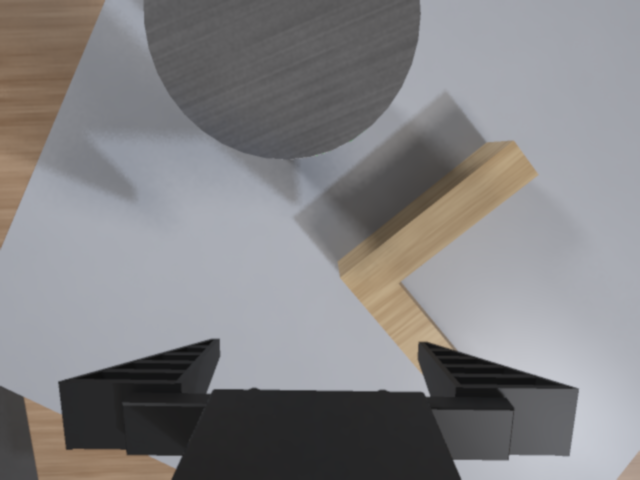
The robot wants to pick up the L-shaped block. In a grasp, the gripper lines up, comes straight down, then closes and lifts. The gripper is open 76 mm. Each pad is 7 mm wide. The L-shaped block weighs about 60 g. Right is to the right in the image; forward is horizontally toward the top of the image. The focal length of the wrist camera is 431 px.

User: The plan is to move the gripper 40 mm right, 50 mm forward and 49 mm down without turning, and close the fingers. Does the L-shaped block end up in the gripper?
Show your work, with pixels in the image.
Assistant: Open fingertips: (323, 203) and (484, 206)
Their height above the table: 20 mm
Way in: a finger hits the L-shaped block at (494, 200).
Answer: No.

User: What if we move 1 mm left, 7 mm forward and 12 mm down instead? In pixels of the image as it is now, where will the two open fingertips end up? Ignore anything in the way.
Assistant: (222, 318) and (408, 321)

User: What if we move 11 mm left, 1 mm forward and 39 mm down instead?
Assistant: (215, 309) and (376, 312)

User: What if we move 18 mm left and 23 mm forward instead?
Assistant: (168, 289) and (371, 292)

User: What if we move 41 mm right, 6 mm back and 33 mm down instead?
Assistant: (325, 327) and (490, 330)

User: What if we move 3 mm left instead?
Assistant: (213, 347) and (411, 350)

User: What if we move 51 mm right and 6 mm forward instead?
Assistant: (352, 332) and (552, 335)

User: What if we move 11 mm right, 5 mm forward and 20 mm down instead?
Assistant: (254, 316) and (433, 318)
